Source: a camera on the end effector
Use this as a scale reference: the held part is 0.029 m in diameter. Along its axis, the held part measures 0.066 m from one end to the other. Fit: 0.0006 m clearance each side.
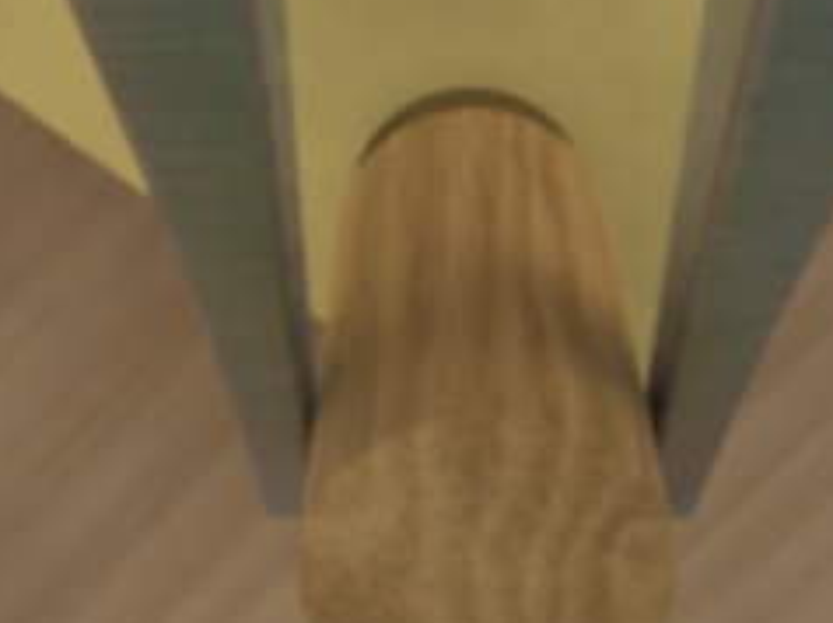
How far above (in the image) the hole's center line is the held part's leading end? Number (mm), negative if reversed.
-0.3
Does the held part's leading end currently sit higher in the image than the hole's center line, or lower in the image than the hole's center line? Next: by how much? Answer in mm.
lower, 0.3 mm
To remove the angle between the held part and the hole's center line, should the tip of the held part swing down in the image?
yes
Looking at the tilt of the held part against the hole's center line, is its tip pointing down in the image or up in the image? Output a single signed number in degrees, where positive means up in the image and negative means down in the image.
17
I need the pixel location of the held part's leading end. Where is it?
[472, 239]
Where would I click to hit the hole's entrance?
[469, 213]
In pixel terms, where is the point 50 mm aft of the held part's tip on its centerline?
[482, 474]
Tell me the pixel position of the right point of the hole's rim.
[593, 213]
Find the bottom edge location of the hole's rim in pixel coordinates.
[468, 335]
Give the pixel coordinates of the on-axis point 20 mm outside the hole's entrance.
[471, 228]
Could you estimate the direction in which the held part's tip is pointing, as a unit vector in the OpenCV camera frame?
[0.02, -0.51, 0.86]
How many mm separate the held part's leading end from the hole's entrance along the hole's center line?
Hard to tell from nearly end-on: about 15 to 39 mm. A side view would help.
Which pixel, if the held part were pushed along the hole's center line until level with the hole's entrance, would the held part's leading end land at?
[469, 216]
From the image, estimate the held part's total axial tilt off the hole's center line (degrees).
17°
